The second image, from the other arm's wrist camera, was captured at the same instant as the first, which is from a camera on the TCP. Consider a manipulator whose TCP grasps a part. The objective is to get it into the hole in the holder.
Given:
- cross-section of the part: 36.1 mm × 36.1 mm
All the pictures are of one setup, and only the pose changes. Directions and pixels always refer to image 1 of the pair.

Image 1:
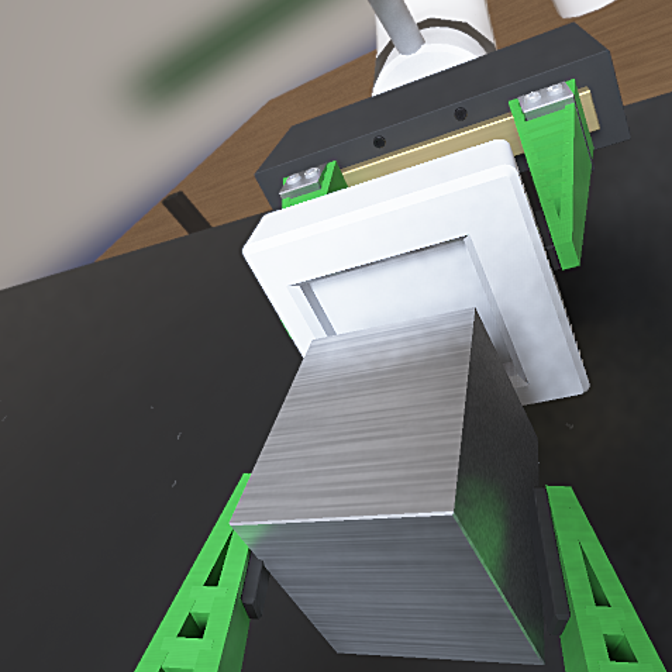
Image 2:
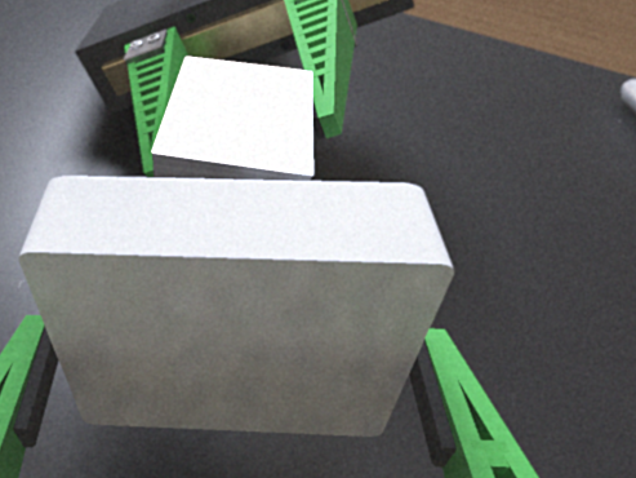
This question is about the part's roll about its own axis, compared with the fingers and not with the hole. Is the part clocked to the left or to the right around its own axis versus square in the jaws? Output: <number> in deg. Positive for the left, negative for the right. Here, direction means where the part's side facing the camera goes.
25
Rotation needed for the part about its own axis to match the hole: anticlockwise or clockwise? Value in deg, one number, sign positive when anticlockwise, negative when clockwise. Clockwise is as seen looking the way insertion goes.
-2
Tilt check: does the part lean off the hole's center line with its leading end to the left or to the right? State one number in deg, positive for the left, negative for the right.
-6
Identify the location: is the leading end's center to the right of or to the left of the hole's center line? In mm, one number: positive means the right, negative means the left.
4.2

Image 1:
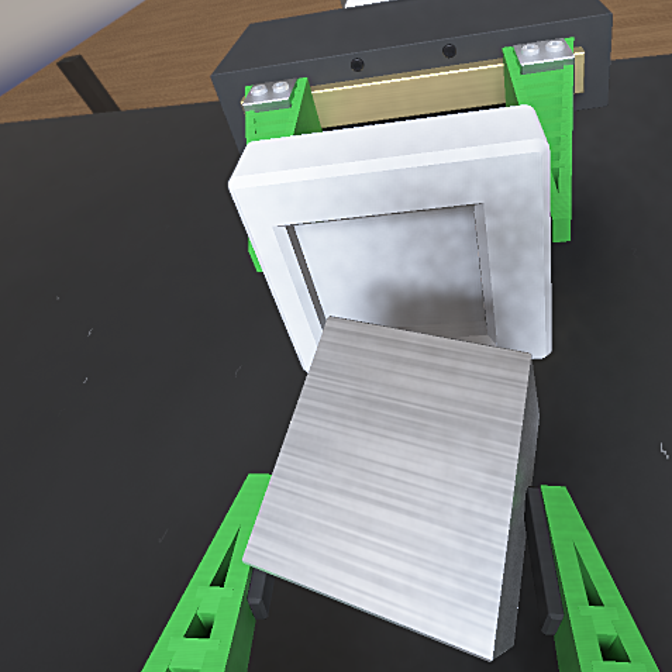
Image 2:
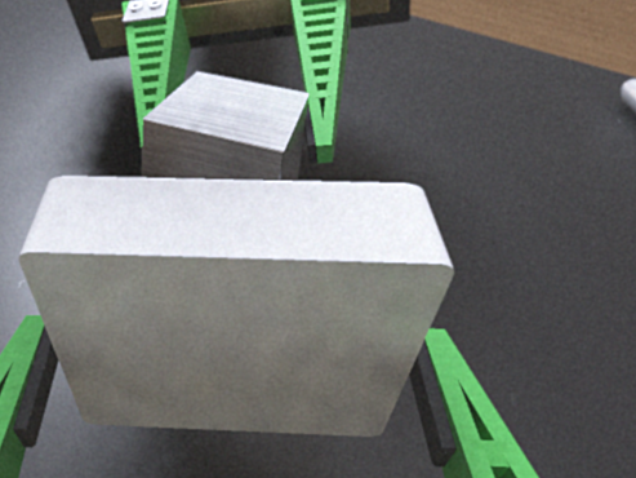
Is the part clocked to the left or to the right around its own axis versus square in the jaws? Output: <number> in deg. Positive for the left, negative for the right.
13
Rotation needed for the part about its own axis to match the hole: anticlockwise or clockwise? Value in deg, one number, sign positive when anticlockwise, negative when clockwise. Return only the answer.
-2
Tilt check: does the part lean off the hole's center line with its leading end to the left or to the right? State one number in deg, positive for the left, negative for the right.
-14
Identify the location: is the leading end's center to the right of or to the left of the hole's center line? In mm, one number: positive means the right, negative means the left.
10.2

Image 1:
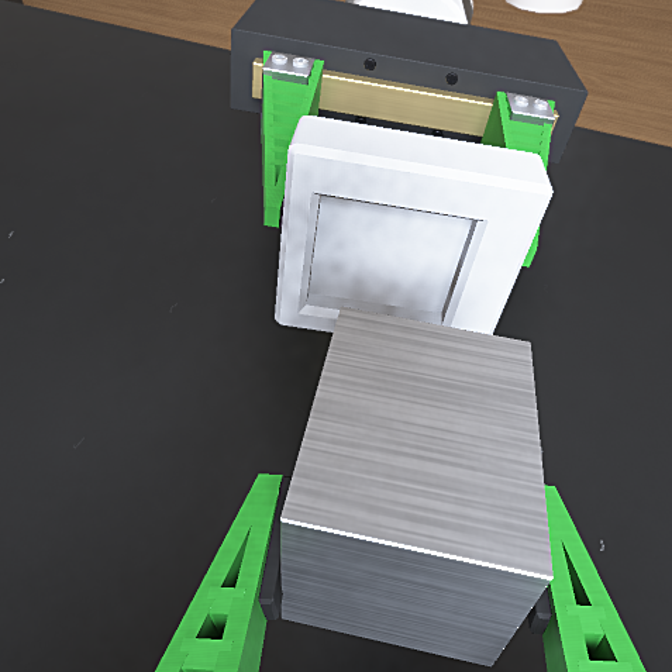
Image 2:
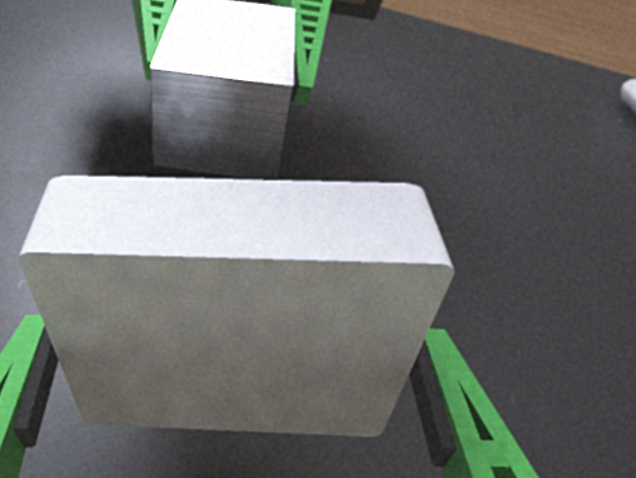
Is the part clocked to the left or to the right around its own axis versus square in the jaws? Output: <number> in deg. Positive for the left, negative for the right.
-7
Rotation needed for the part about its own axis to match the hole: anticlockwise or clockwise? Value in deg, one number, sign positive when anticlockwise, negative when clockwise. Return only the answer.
-4
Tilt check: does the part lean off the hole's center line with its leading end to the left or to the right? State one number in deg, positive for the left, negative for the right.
-6
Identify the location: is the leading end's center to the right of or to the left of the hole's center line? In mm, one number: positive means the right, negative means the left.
9.0

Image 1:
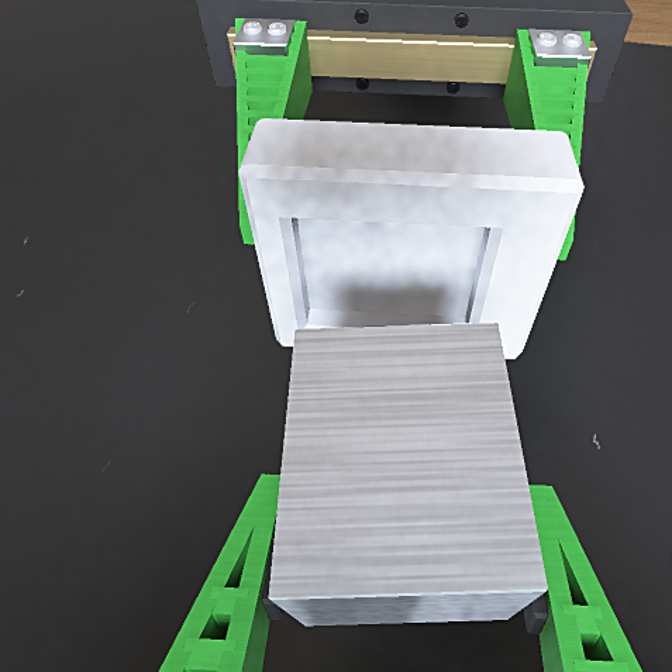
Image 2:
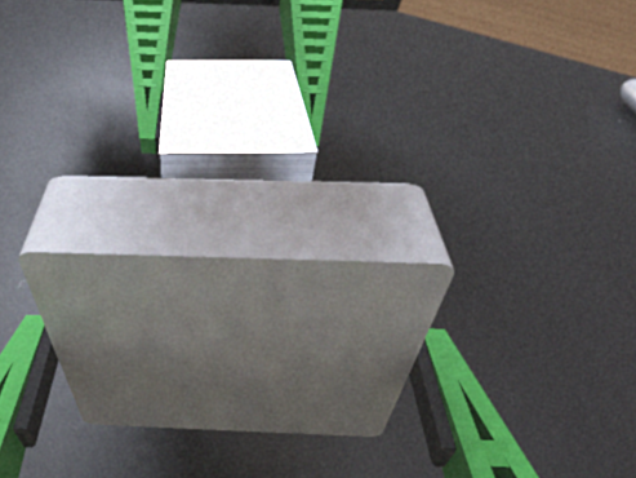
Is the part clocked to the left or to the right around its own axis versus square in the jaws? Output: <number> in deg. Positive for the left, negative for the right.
0
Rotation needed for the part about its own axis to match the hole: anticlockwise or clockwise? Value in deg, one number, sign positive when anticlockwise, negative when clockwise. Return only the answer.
-2
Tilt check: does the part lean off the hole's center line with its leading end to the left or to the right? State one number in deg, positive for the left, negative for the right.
4
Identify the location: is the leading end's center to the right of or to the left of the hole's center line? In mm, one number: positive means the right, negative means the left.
2.7

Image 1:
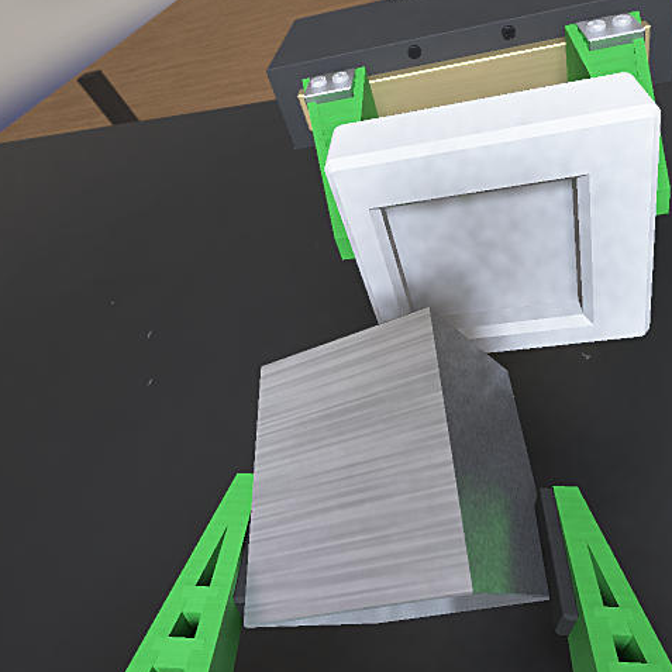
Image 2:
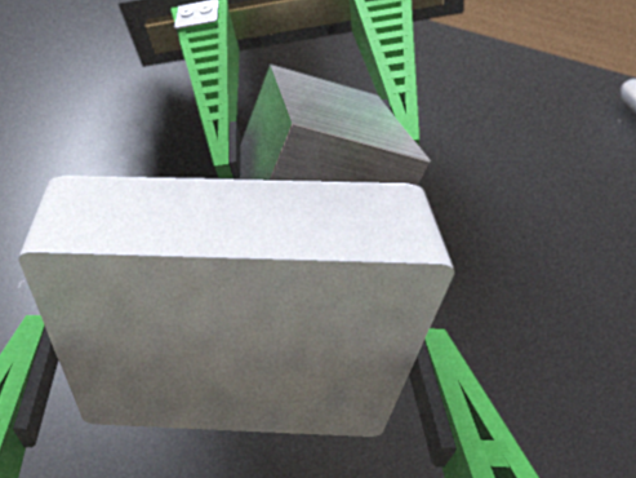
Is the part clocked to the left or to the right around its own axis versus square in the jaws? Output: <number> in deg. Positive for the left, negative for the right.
30
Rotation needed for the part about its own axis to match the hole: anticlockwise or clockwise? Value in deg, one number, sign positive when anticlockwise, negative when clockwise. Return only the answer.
-18
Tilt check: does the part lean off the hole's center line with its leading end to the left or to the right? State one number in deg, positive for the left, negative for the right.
6
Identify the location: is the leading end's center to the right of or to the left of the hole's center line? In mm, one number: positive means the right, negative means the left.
-21.9

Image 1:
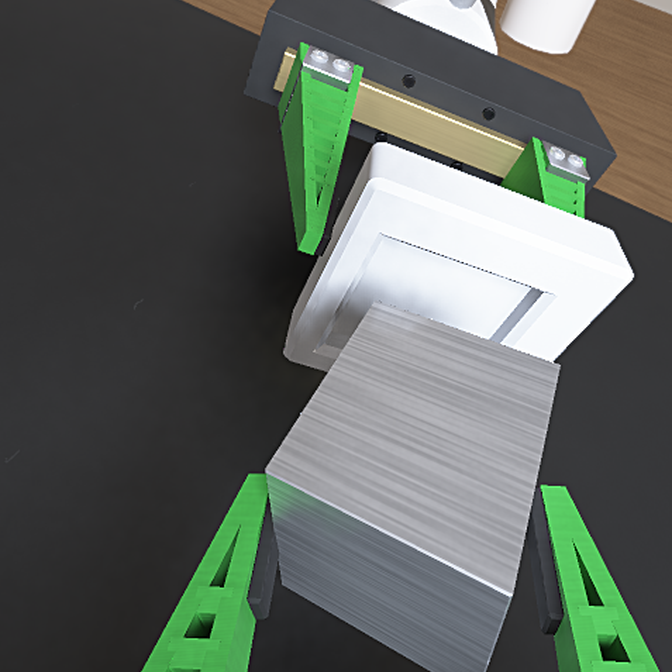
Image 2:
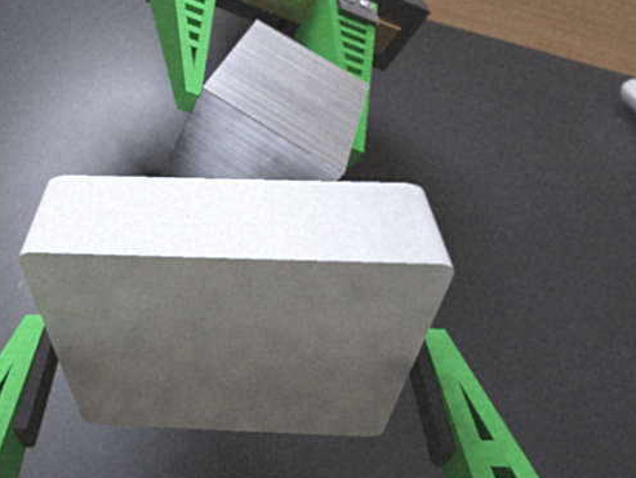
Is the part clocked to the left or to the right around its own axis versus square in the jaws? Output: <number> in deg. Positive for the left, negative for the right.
-3
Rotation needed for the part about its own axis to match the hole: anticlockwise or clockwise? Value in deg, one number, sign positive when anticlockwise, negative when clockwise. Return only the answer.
-22
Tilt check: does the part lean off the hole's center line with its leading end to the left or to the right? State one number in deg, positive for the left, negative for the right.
-21
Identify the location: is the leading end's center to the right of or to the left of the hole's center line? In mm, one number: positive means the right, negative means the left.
4.9
